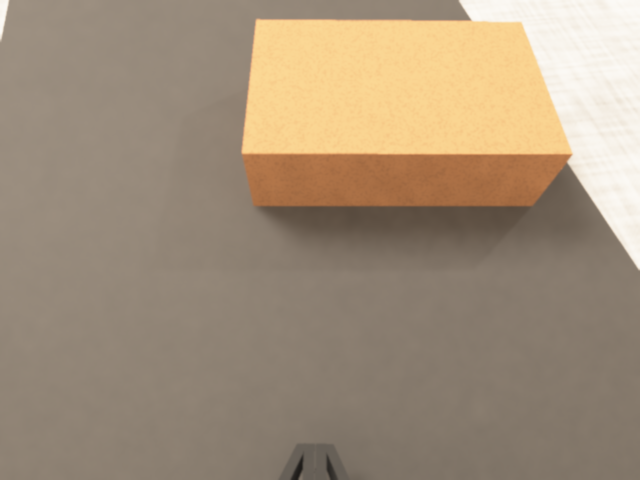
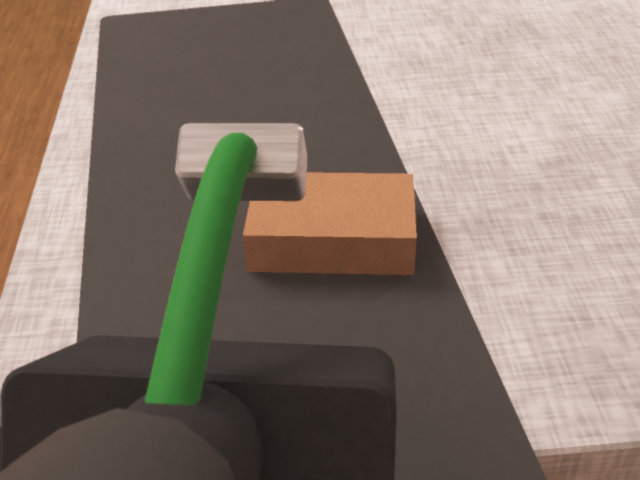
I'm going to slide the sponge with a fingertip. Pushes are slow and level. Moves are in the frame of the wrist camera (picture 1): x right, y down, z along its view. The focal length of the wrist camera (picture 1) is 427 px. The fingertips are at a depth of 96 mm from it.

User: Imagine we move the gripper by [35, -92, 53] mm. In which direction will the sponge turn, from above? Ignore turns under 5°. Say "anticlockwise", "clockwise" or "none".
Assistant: anticlockwise

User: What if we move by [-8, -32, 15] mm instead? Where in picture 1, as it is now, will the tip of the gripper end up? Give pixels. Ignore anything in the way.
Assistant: [285, 297]
